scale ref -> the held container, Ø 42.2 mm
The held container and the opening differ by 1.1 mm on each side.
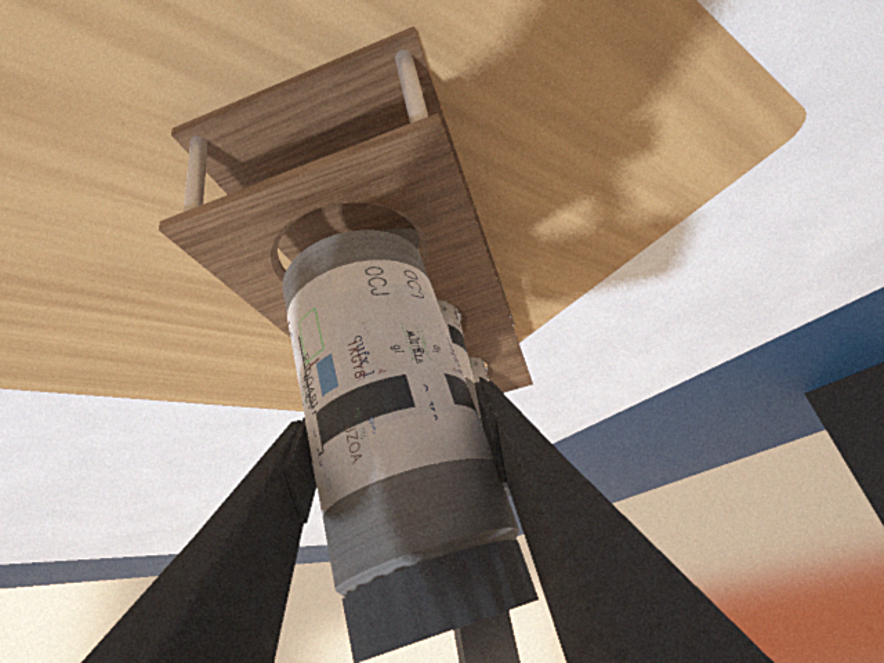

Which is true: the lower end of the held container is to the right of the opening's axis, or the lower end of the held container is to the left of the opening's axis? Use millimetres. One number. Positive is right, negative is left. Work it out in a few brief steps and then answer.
Leading end at [353, 275], opening at [352, 258]
Gap along the axis ≈ 7.7 mm
Pushed straight in, it lands at [351, 255]
Its miss has a component of 0.4 px left
Scale that way ≈ 3.25 px/mm
Offset = 0.4 / 3.25 = 0.1 mm
So: -0.1
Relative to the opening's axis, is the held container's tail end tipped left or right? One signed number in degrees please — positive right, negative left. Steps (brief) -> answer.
Leading end at [353, 275]
50 mm back along its center line: [394, 426]
If it were straight, that would be at [372, 431]
The difference has a component of 22.1 px right
At about 3.98 px/mm, that's 22.1 / 3.98 = 5.6 mm
Its tail end leans asin(5.6 / 50) = 6° that way, so its leading end points left
So: 6
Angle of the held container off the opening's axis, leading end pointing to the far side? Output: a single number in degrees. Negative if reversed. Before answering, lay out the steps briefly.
If it were straight, the held container would be seen about 52° from end-on
It's seen about 52° from end-on
Its tail end leans 52 - 52 = 0°
So: 0
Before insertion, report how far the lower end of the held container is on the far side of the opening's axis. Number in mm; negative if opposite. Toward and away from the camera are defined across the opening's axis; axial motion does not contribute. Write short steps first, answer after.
Leading end at [353, 275], opening at [352, 258]
Gap along the axis ≈ 7.7 mm
Pushed straight in, it lands at [351, 255]
Its miss has a component of 3.3 px to the near side
Scale that way ≈ 2.09 px/mm
Offset = 3.3 / 2.09 = 1.6 mm
So: -1.6
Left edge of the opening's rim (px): [279, 265]
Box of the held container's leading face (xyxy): [289, 230, 414, 313]
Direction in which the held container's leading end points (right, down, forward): [-0.29, -0.82, 0.49]
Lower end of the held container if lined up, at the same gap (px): [354, 278]
